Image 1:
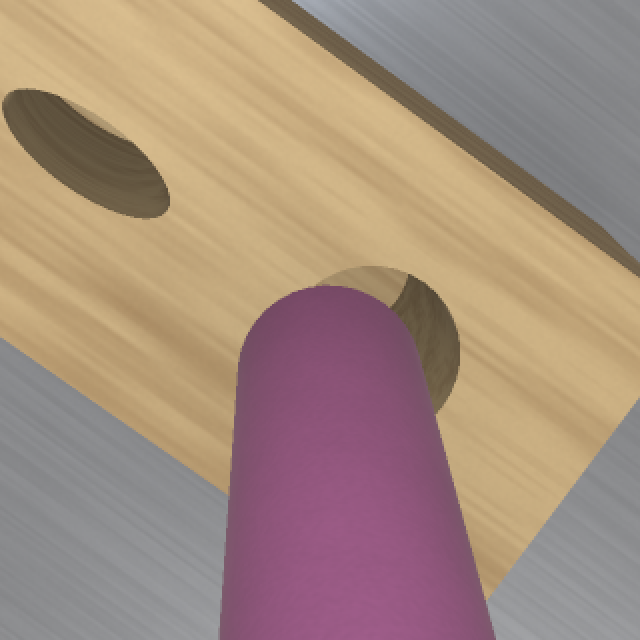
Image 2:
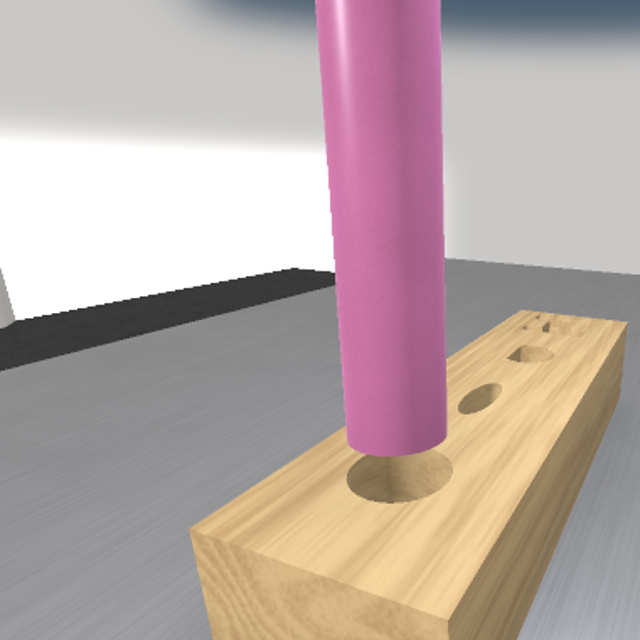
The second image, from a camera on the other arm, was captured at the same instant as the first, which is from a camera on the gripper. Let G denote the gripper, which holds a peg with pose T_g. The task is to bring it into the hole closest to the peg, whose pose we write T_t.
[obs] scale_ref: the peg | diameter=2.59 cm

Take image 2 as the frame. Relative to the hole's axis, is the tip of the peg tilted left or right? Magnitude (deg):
0.4° left
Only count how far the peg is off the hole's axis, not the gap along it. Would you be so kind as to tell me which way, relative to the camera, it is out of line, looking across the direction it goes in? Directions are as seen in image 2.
Away from the camera
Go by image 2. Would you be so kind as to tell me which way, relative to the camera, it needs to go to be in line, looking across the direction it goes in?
Toward the camera
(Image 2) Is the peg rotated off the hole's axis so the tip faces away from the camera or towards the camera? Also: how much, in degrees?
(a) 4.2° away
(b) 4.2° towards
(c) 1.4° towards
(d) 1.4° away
b
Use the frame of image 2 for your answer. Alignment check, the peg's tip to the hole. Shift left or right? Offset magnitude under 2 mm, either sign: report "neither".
neither
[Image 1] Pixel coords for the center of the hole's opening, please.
(370, 355)
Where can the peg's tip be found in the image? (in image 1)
(329, 375)
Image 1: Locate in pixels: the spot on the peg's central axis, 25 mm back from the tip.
(337, 460)
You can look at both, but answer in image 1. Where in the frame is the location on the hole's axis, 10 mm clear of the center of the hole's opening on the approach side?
(380, 384)
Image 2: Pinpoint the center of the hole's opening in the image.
(400, 471)
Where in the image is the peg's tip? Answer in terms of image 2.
(398, 434)
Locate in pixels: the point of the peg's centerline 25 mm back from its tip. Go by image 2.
(394, 342)
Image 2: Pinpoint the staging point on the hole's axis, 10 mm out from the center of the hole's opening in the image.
(398, 436)
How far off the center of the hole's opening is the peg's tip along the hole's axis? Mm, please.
7.1 mm
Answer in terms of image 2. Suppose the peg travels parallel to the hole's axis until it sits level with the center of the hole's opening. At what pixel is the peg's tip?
(399, 458)
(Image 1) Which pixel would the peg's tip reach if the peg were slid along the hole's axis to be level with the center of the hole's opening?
(323, 355)
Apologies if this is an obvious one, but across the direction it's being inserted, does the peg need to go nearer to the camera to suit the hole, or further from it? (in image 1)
further
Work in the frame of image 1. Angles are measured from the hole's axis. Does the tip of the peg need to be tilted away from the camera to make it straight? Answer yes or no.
no
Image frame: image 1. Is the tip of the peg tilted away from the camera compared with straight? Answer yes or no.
yes
